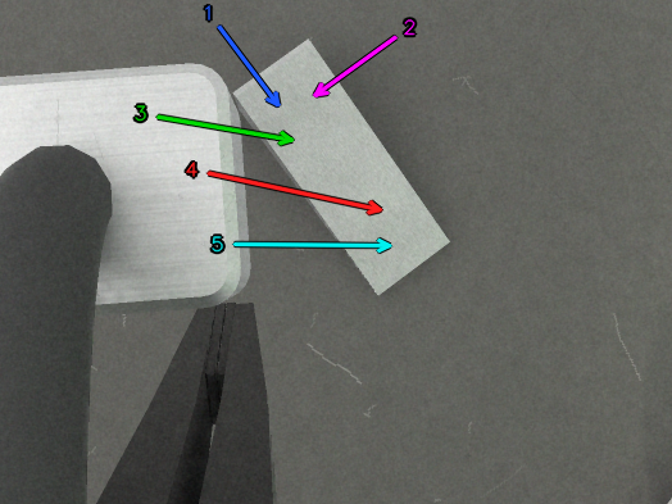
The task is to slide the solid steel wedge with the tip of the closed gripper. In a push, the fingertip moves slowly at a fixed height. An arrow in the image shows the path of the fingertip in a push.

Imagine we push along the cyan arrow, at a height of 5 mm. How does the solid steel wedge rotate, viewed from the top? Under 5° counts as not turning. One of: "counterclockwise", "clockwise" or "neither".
counterclockwise
